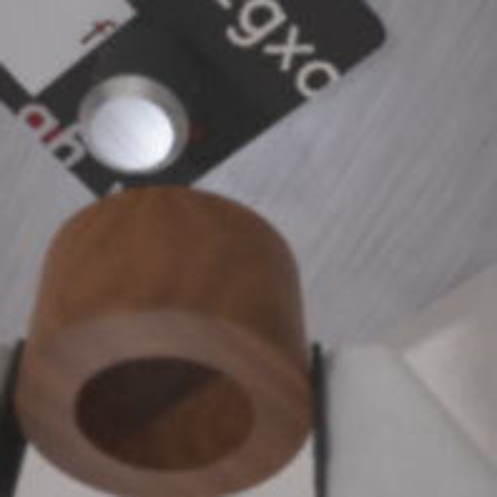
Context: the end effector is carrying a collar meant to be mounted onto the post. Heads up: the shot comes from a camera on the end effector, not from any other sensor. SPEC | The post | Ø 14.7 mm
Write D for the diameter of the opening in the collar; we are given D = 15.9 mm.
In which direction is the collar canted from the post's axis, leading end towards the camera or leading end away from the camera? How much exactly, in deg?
towards, 3°
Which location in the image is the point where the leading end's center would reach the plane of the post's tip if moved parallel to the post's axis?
(193, 135)
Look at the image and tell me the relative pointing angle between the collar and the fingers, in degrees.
5°
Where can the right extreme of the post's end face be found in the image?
(170, 142)
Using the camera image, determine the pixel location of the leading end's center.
(170, 288)
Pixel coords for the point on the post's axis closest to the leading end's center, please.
(90, 284)
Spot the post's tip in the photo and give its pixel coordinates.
(131, 133)
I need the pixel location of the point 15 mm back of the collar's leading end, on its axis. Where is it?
(164, 395)
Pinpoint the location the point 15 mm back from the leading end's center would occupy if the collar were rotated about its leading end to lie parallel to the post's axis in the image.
(156, 388)
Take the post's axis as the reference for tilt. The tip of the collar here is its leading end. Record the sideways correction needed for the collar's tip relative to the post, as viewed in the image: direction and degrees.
Right, 4°
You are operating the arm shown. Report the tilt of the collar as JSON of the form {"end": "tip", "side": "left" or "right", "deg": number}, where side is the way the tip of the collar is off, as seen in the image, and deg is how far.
{"end": "tip", "side": "left", "deg": 4}
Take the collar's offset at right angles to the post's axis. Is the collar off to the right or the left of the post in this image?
The right
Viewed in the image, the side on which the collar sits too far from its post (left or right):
Right
